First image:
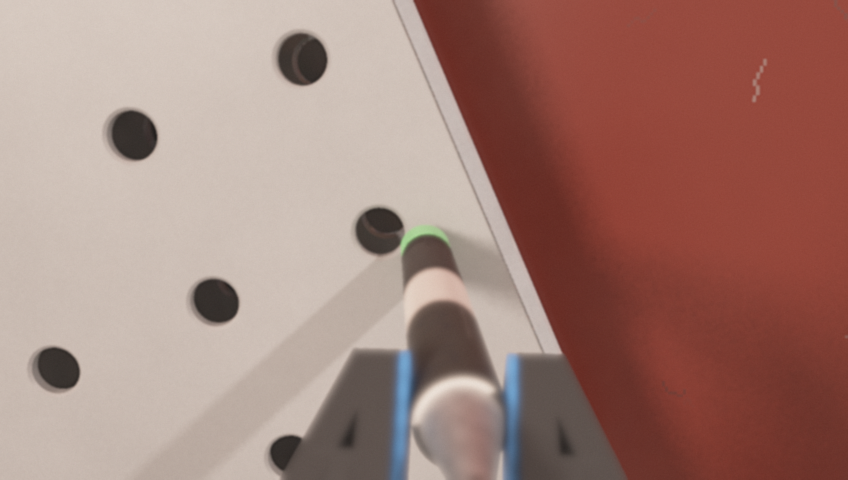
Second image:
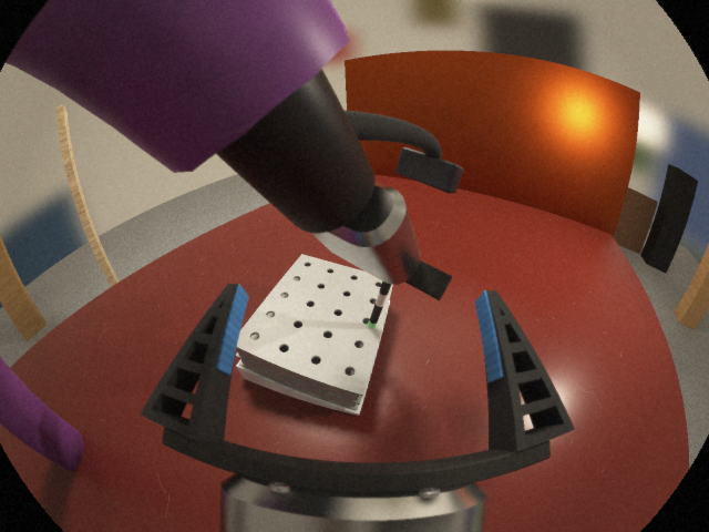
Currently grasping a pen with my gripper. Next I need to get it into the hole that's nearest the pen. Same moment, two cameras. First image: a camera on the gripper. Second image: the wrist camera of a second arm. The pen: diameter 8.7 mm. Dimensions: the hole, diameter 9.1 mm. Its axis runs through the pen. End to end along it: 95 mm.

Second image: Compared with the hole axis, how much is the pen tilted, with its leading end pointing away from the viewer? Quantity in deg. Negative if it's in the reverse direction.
+1

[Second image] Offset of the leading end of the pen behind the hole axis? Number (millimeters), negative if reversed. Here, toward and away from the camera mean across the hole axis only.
-5.8

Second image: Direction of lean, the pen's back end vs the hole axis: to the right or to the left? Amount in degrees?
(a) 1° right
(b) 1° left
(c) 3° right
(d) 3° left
c

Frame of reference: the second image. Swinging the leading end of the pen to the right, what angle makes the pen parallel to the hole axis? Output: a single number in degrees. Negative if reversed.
+3
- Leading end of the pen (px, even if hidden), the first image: [424, 247]
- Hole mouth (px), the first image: [379, 232]
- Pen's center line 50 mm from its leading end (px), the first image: [441, 329]
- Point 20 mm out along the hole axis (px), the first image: [370, 256]
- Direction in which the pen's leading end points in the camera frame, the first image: [-0.04, -0.19, 0.98]
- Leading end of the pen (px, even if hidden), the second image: [371, 326]
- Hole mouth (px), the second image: [366, 320]
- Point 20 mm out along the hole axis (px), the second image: [370, 308]
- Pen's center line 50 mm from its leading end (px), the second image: [383, 293]
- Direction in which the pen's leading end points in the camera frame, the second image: [-0.17, 0.79, 0.59]
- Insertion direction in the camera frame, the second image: [-0.12, 0.81, 0.57]
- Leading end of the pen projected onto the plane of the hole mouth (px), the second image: [371, 326]
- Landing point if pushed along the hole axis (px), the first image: [424, 247]
